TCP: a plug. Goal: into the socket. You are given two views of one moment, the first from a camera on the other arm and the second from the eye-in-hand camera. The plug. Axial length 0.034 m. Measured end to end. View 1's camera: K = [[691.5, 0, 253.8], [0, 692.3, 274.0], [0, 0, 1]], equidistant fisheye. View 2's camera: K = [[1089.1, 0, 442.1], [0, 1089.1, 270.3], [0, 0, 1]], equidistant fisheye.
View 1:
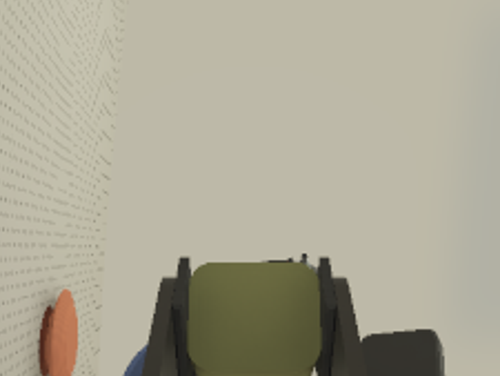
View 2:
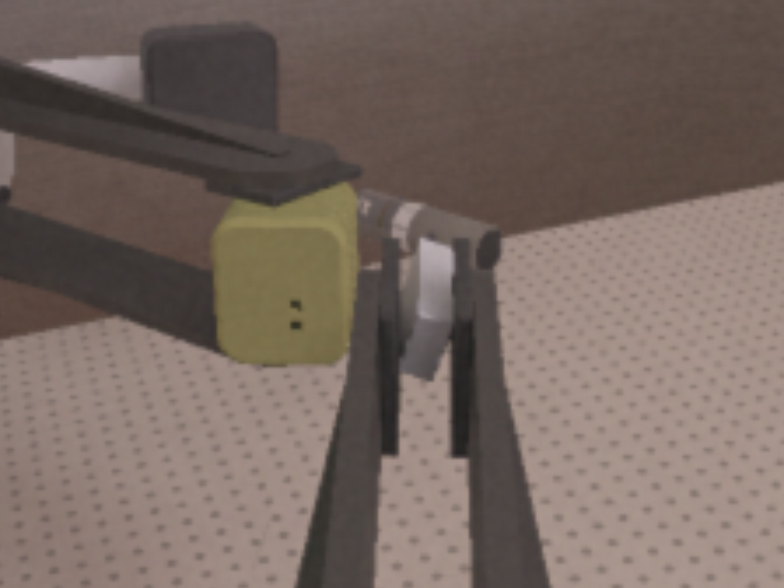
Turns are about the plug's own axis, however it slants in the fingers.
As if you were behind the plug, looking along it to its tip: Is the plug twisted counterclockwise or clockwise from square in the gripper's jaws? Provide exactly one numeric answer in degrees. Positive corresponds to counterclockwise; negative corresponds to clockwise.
-19

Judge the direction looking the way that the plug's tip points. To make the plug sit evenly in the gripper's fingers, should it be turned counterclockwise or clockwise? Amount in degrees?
counterclockwise, 19°

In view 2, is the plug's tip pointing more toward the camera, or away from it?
away
